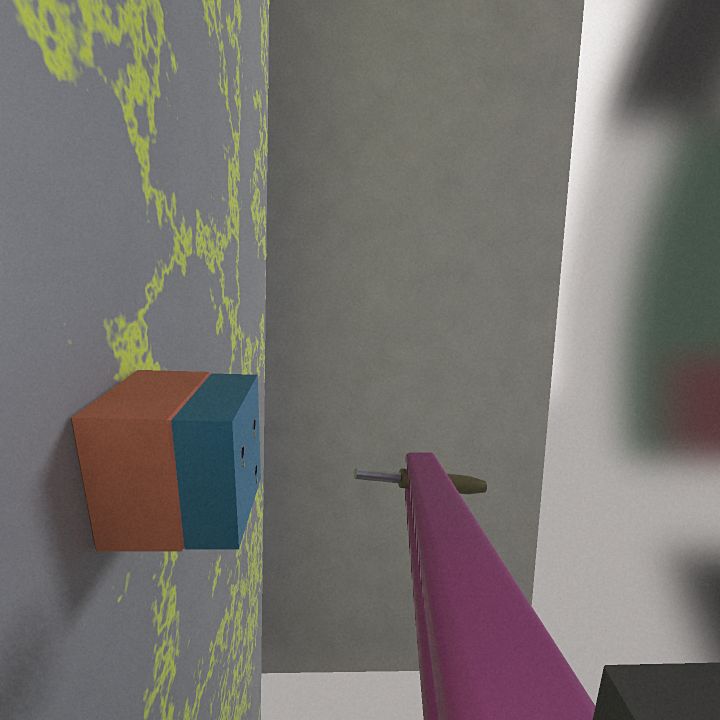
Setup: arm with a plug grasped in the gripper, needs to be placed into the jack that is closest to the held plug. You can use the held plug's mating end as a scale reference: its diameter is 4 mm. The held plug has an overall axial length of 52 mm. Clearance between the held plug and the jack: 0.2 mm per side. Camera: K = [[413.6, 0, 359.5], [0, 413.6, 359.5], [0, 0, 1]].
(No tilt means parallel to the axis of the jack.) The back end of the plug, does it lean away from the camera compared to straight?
Yes
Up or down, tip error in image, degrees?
Up 5°
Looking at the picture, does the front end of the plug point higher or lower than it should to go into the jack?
higher
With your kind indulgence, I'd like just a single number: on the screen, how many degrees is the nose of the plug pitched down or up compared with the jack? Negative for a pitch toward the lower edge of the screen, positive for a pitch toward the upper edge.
+5°
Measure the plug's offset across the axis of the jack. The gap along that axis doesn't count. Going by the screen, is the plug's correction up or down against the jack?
The correction is up on the screen.
